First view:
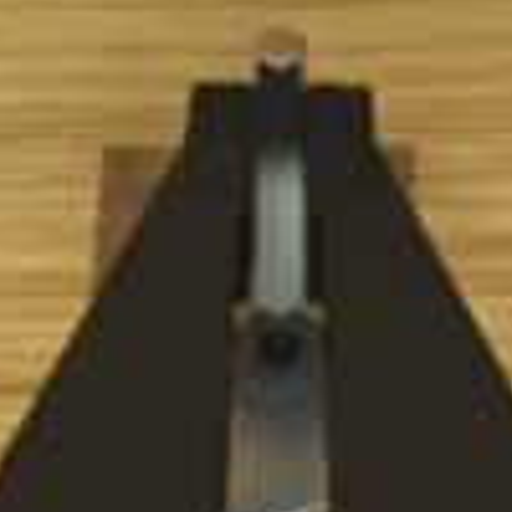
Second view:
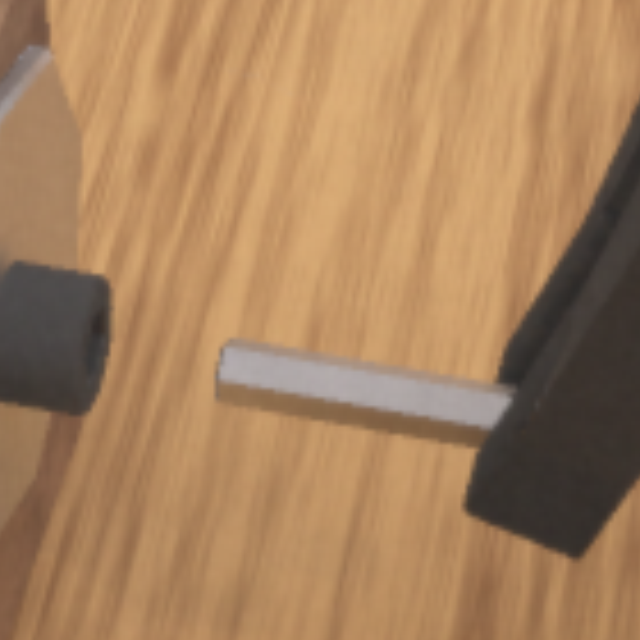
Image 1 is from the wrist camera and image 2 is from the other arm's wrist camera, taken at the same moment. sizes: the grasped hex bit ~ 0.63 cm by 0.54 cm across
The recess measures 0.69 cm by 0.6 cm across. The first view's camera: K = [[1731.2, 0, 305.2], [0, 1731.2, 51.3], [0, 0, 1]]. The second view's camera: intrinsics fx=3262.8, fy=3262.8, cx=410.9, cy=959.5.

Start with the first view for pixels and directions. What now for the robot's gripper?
It's lined up and straight, so guide it straight in.
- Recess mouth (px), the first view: x=279, y=345
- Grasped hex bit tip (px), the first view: x=279, y=295
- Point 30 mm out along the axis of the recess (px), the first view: x=280, y=213
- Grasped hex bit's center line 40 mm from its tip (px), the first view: x=280, y=97
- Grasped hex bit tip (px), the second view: x=221, y=369
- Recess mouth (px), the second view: x=95, y=347
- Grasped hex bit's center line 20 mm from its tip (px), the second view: x=432, y=406
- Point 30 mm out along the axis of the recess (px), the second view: x=410, y=402
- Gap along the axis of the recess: 12 mm
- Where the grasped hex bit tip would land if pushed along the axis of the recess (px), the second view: x=95, y=347
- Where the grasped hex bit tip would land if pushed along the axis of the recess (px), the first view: x=279, y=345
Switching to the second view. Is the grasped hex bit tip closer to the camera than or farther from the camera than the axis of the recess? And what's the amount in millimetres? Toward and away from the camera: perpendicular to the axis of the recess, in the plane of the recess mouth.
0 mm
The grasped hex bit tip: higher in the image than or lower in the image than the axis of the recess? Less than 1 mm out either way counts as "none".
none
